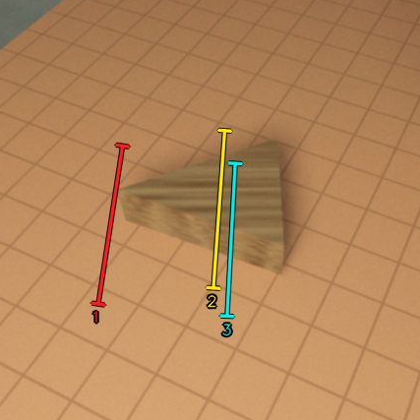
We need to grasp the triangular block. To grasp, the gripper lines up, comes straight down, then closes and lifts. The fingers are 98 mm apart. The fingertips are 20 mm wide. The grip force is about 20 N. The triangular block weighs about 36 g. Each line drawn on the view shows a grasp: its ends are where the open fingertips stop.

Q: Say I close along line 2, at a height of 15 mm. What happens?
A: It's held firmly, and lifts cleanly.
